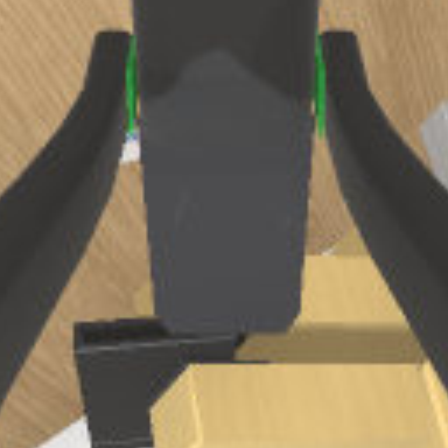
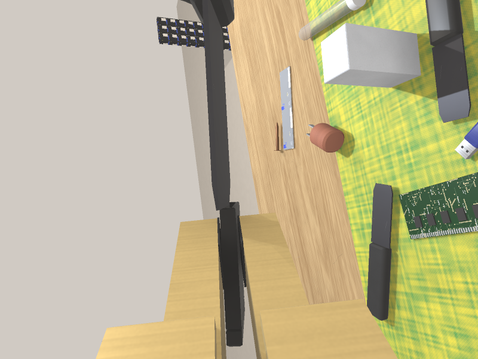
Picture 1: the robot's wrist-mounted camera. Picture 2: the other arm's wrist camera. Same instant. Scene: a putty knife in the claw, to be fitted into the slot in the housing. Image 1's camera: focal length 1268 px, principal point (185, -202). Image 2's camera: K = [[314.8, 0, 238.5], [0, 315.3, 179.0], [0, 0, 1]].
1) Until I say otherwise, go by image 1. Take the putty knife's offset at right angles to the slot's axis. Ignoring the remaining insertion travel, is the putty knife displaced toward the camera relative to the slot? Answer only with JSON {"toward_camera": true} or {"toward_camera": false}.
{"toward_camera": true}
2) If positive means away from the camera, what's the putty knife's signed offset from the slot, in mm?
-1 mm
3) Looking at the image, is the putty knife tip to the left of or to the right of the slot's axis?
Right
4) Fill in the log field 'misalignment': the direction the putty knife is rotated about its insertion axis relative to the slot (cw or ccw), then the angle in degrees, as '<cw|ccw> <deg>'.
cw 5
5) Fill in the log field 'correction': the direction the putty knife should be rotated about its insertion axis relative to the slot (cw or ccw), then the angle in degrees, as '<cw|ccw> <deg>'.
ccw 5
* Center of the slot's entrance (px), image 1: (154, 329)
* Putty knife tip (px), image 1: (227, 331)
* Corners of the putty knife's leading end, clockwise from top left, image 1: (170, 329), (283, 329), (284, 333), (170, 333)
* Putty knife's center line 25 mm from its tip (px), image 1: (226, 261)
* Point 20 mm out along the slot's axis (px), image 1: (149, 274)
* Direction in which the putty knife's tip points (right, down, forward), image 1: [0.02, 0.74, 0.67]
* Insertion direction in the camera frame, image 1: [0.02, 0.74, 0.67]
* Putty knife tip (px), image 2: (223, 207)
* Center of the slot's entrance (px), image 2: (230, 204)
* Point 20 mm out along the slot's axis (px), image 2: (227, 151)
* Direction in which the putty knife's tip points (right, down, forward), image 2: [0.05, 1.00, 0.00]
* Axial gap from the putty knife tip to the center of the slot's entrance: 0 mm
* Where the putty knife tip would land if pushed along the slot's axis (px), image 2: (223, 207)
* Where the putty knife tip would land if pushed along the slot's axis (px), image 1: (227, 331)
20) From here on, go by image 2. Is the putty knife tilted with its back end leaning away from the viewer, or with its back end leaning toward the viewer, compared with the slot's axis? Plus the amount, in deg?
0 degrees
